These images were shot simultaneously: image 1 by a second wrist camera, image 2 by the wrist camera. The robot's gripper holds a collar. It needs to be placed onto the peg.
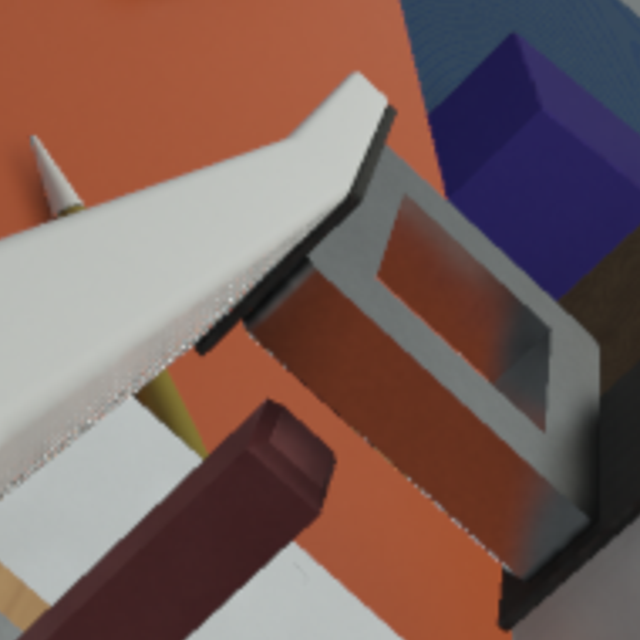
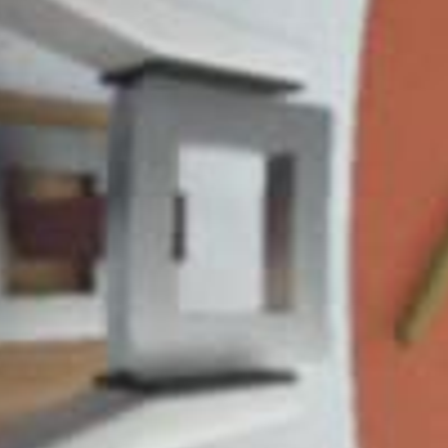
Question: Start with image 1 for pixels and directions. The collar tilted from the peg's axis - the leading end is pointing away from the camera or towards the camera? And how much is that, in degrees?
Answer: away, 0.2°
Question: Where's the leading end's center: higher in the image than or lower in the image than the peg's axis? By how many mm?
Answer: lower, 1.1 mm
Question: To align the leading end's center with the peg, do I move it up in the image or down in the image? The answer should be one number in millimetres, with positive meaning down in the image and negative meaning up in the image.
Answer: -1.1
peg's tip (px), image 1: x=302, y=446
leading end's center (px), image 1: x=407, y=364
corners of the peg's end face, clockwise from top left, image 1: x=283, y=405, x=334, y=451, x=322, y=489, x=269, y=441
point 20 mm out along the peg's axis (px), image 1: x=461, y=296
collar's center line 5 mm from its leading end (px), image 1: x=448, y=326
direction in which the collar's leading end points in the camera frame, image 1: [-0.69, 0.70, 0.19]
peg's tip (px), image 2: x=164, y=225
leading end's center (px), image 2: x=205, y=232
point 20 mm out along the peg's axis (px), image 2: x=237, y=221
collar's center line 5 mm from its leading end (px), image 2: x=224, y=231
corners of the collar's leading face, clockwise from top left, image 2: x=112, y=82, x=302, y=112, x=299, y=359, x=106, y=377
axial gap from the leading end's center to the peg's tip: 12.3 mm
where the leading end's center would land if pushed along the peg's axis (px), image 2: x=163, y=234
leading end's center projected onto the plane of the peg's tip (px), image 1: x=311, y=455
